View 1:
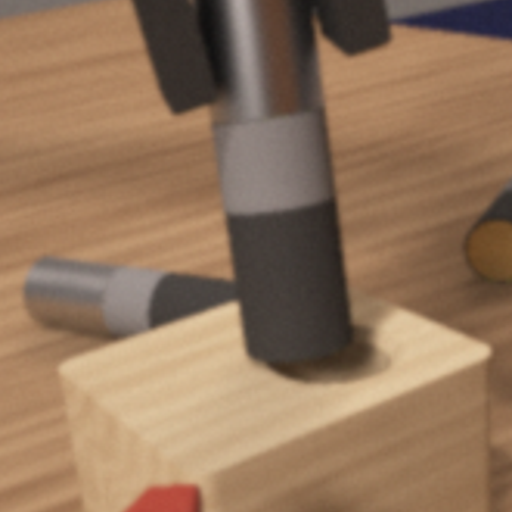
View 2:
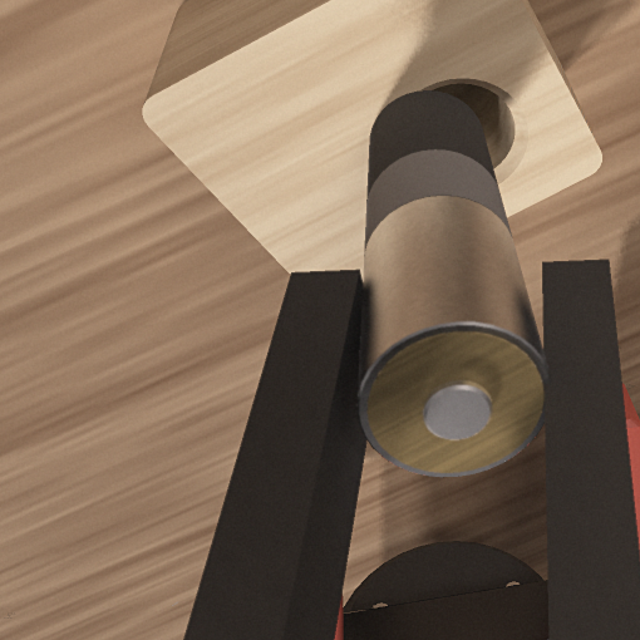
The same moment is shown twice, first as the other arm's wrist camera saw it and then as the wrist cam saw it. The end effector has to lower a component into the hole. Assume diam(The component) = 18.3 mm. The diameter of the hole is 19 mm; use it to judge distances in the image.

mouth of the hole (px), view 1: (332, 352)
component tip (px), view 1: (299, 346)
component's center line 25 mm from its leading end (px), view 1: (279, 198)
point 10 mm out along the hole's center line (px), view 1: (329, 297)
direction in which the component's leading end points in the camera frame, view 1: [0.16, 0.96, 0.25]
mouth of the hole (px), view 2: (460, 140)
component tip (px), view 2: (427, 143)
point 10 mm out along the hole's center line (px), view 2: (467, 174)
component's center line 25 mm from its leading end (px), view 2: (435, 213)
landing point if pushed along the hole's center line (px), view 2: (426, 138)
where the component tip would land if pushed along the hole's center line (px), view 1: (300, 355)
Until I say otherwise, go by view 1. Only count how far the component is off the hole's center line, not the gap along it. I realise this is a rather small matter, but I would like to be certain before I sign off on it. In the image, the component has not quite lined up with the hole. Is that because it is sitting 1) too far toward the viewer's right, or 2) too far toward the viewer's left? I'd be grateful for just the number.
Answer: 2
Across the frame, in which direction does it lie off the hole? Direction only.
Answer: left
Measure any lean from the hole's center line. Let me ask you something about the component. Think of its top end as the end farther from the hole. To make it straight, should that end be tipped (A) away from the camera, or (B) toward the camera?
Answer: B
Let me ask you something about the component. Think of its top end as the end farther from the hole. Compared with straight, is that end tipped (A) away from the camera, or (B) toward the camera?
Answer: A
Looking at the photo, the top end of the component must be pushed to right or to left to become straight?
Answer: right
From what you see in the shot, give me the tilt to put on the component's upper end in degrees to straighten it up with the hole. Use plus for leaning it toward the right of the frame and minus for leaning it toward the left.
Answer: 3°
